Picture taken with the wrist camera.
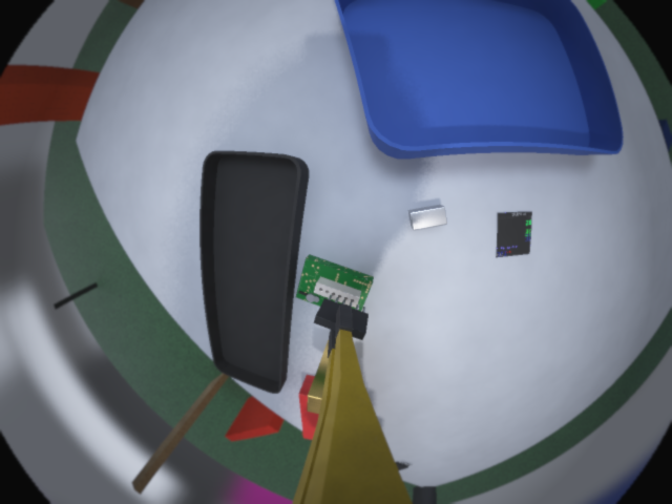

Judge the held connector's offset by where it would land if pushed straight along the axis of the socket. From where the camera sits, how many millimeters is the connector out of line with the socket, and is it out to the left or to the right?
9.5 mm, to the right
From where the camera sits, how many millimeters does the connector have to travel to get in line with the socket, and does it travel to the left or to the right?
9.5 mm, to the left
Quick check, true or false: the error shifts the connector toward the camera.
True
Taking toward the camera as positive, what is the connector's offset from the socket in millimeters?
4.3 mm
